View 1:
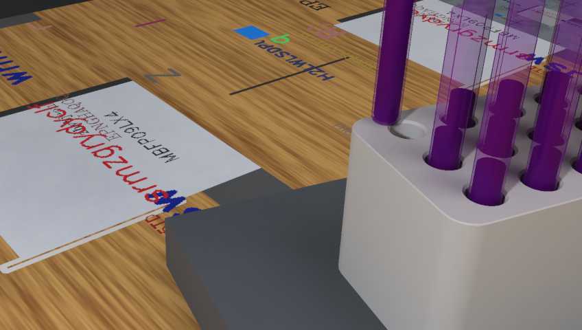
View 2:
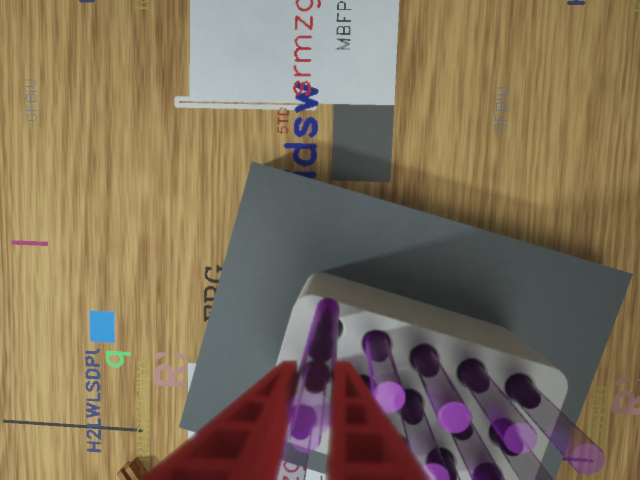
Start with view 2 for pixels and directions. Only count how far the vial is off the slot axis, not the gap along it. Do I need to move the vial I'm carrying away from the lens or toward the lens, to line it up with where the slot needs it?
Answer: I need to move it away from the lens.

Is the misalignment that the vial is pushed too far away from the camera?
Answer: No

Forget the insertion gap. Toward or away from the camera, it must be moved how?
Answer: Away from the camera

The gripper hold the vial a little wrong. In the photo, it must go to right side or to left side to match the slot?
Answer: Right side
